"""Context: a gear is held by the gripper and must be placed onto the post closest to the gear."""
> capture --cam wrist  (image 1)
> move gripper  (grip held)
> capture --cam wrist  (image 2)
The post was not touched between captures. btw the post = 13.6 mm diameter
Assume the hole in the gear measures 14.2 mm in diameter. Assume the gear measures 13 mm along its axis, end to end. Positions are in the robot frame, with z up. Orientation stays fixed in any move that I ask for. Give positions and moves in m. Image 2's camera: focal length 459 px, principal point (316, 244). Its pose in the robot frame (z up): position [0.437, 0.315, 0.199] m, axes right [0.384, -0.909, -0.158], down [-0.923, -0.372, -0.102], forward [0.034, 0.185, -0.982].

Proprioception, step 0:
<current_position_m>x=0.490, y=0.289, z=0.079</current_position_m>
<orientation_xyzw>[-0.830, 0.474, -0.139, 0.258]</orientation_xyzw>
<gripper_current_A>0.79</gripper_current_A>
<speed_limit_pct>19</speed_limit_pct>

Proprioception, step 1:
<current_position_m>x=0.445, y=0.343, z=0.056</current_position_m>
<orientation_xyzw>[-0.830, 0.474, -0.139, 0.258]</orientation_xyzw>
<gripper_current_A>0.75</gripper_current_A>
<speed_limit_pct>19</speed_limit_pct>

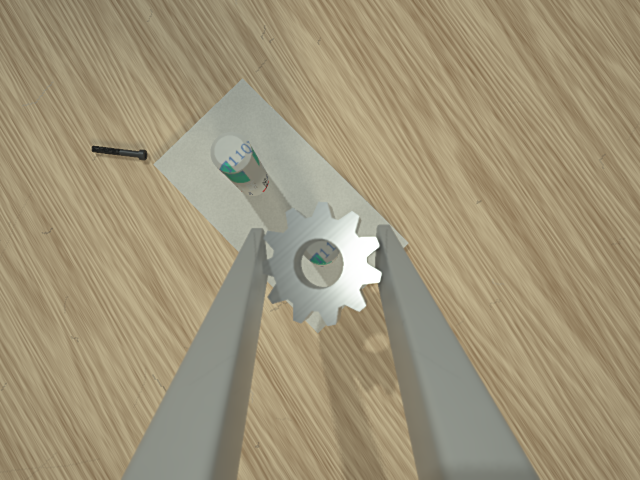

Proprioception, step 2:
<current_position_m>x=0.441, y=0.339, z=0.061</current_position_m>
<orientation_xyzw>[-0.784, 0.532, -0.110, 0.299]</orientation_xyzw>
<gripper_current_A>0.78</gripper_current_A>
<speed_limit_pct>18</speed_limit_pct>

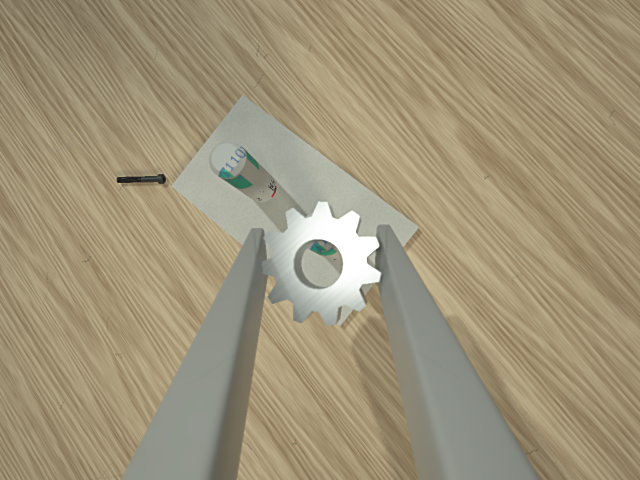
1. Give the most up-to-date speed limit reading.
18%

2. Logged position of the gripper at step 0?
x=0.490, y=0.289, z=0.079
